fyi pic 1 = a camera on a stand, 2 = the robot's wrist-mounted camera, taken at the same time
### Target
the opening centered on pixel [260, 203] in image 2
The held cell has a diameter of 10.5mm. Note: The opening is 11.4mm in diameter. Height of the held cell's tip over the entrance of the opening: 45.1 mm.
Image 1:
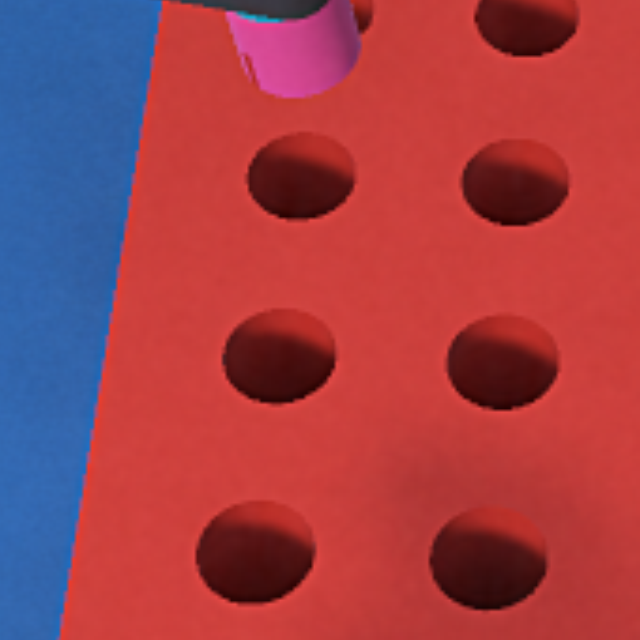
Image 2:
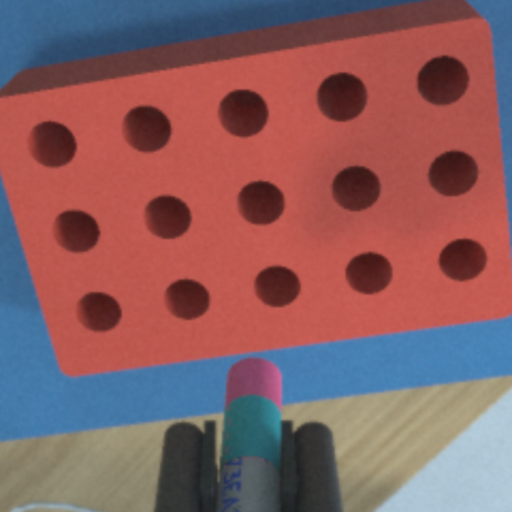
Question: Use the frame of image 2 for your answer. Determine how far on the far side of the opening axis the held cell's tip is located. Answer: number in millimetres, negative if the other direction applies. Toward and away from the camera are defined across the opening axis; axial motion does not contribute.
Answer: 16.3
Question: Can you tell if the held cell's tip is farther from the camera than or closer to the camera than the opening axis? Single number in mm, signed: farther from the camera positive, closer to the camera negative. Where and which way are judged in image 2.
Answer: 16.3
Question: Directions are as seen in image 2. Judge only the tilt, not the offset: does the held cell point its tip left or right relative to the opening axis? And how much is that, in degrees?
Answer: left, 1°
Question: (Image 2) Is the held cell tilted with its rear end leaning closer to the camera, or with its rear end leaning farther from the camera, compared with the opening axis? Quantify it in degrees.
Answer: farther, 6°
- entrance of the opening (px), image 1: (503,361)
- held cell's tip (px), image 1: (302,53)
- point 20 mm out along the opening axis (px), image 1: (495,248)
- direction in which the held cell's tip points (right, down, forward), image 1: [0.07, 0.58, 0.81]
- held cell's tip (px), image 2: (254,377)
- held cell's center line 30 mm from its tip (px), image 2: (248,504)
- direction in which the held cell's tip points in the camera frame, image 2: [0.03, -0.45, 0.89]
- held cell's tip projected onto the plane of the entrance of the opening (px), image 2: (260,265)
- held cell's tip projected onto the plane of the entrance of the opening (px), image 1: (344,333)
